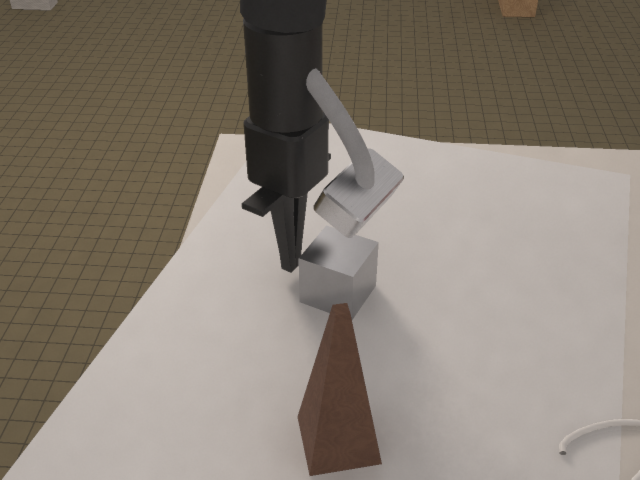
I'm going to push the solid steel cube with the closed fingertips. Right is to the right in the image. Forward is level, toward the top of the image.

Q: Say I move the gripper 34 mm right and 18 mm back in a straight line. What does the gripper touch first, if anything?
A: The solid steel cube
